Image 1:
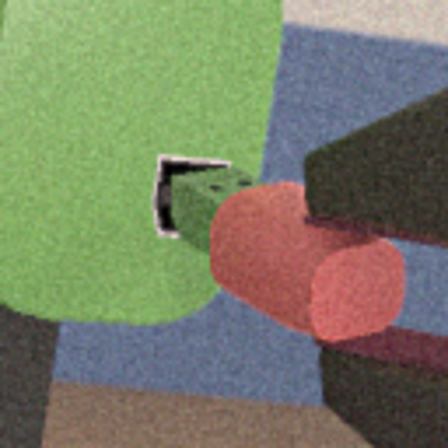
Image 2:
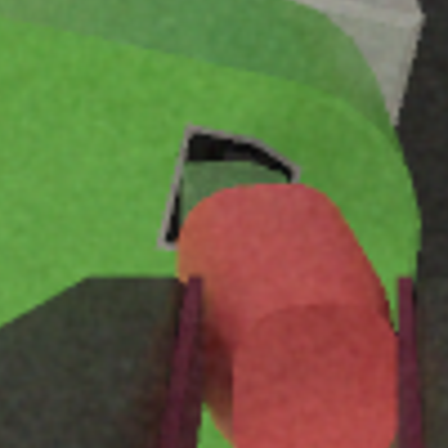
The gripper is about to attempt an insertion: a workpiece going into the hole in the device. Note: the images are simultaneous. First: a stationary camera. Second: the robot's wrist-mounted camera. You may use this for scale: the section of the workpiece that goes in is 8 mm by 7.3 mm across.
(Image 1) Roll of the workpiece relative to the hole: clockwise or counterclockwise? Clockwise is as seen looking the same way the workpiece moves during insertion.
counterclockwise

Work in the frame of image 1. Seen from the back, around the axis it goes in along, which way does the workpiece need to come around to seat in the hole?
Clockwise

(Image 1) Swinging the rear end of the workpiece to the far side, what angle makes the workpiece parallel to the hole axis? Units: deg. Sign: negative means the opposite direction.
-1

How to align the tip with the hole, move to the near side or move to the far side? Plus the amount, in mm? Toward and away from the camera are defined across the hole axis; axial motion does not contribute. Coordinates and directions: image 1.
far side, 0.1 mm

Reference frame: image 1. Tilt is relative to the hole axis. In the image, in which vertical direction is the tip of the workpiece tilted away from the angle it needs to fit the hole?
Up

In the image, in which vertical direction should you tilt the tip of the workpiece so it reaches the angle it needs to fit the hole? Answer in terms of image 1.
Down
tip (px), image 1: (201, 202)
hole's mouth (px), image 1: (188, 197)
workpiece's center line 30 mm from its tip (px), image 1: (351, 288)
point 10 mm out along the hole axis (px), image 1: (238, 214)
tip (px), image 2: (232, 212)
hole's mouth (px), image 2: (231, 198)
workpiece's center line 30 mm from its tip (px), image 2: (313, 385)
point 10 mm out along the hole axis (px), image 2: (237, 245)
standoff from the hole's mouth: 2.8 mm
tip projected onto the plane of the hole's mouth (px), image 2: (230, 199)
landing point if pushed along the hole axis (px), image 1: (187, 197)
